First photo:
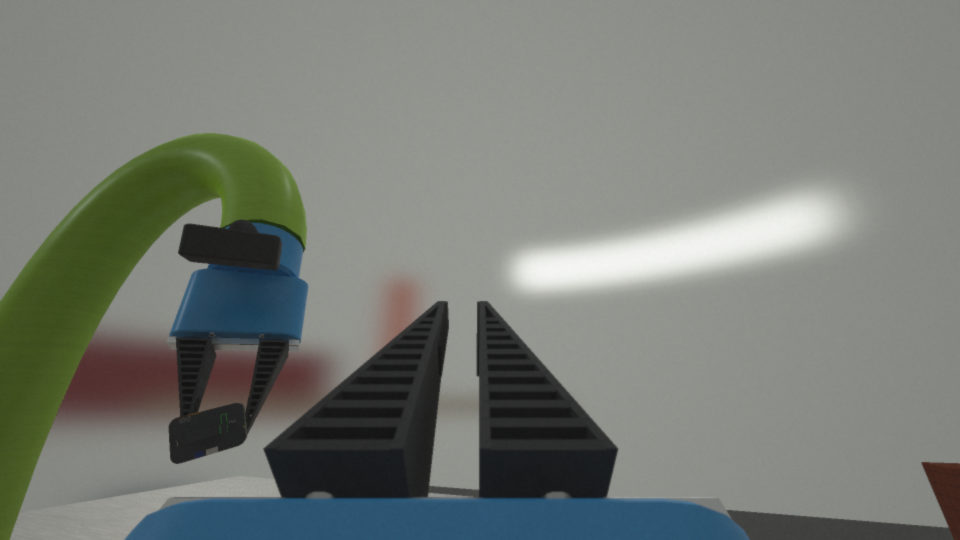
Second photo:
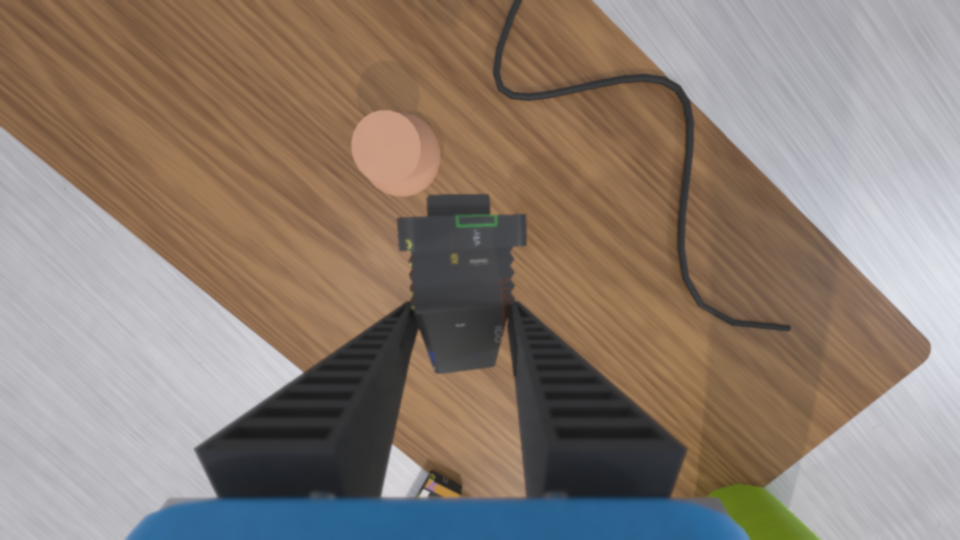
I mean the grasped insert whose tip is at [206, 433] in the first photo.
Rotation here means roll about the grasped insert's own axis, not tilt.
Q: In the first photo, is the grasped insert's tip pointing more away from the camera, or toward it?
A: Toward
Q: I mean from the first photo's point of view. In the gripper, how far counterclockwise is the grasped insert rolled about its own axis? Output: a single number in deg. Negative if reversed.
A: 13.8
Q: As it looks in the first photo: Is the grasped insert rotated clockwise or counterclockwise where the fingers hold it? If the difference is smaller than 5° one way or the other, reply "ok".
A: Counterclockwise
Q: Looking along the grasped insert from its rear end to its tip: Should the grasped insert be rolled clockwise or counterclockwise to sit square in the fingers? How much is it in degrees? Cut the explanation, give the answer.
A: Counterclockwise, 13.8°
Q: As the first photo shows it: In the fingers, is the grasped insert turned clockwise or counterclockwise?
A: Counterclockwise
